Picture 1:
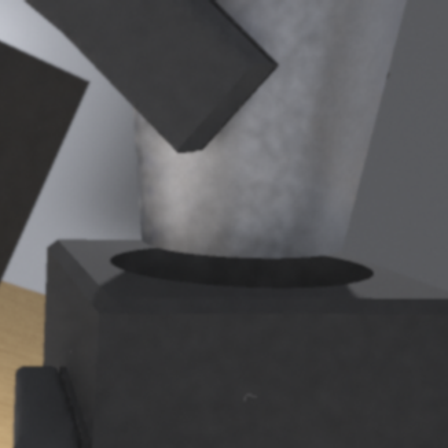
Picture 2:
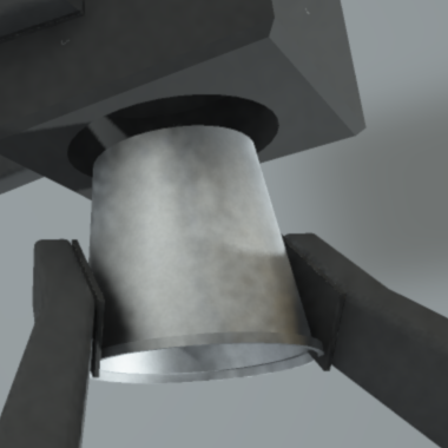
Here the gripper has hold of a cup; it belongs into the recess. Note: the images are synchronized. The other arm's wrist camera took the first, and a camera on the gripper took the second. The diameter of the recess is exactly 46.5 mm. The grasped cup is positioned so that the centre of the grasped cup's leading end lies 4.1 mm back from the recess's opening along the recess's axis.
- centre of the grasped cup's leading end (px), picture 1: [239, 242]
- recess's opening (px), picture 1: [236, 264]
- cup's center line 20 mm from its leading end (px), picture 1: [249, 130]
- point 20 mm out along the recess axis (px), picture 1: [246, 154]
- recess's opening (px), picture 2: [169, 144]
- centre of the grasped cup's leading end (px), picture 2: [172, 161]
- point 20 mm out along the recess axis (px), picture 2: [180, 227]
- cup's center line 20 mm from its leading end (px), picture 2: [181, 245]
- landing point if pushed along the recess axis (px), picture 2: [170, 144]
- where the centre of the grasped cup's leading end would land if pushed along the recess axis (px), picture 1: [237, 264]

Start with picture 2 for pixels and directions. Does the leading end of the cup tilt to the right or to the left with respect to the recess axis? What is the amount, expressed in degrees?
0°

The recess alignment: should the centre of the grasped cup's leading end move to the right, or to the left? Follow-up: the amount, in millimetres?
0 mm

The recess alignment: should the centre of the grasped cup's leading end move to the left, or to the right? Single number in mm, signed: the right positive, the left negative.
0
